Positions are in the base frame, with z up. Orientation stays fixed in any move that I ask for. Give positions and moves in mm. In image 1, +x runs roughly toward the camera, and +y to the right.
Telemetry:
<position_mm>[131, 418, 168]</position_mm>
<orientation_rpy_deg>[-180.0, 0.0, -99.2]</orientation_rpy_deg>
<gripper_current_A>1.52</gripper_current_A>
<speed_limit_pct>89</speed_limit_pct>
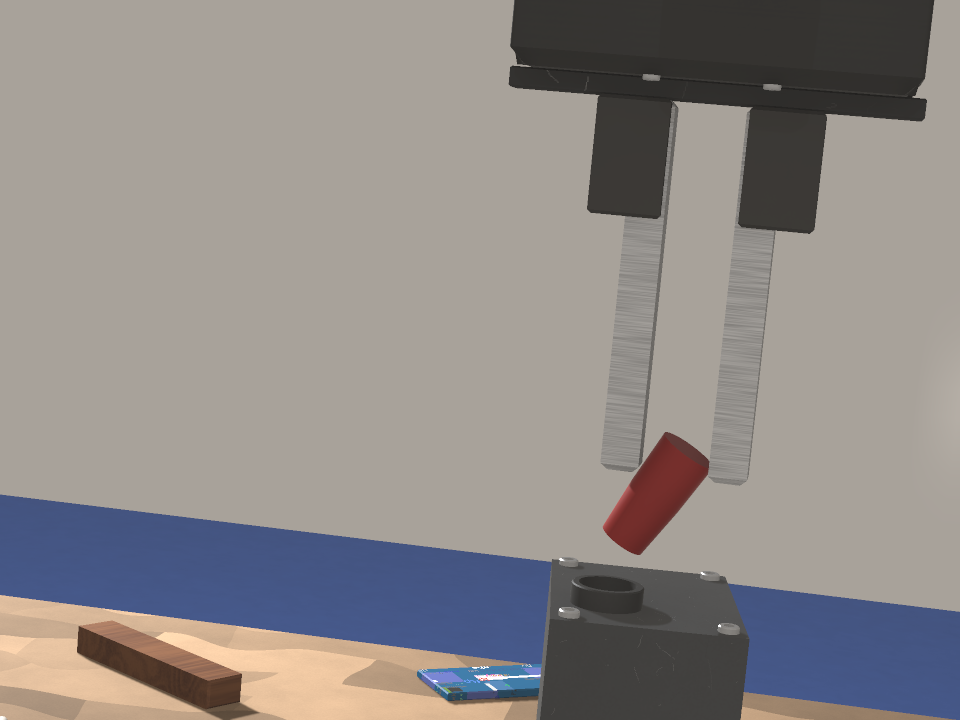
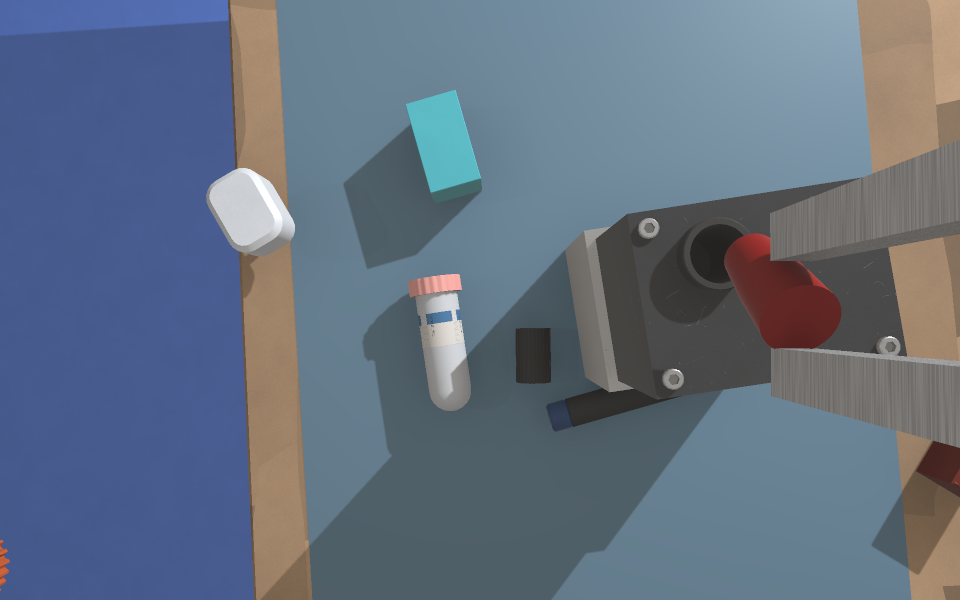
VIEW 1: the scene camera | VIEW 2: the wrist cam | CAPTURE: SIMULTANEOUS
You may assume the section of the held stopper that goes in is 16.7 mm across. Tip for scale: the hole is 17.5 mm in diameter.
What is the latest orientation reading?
[-180.0, 0.0, -99.2]
